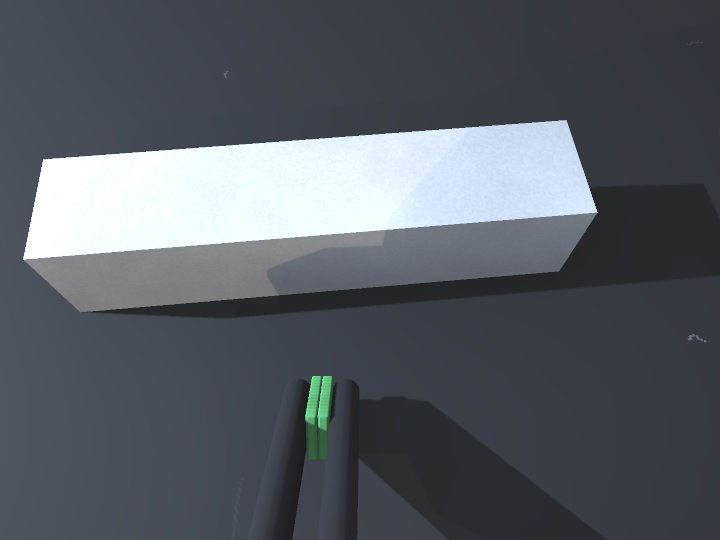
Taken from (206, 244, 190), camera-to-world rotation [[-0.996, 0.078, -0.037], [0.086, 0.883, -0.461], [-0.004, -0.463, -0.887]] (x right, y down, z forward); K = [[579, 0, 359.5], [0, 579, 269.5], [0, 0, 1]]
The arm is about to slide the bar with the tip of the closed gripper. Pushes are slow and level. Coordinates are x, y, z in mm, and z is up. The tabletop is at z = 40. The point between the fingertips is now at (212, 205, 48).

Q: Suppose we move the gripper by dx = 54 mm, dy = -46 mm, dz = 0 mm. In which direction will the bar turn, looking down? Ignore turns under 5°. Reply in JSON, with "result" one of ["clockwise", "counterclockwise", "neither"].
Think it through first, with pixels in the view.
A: The push goes from (323, 396) to (122, 252).
In the view, it goes mostly left.
The center of mass is at (316, 218). Projected to the push's height, it's at (318, 232).
The push's line passes below the center of mass.
Pushing left, below the center of mass, turns it clockwise.
Answer: {"result": "clockwise"}
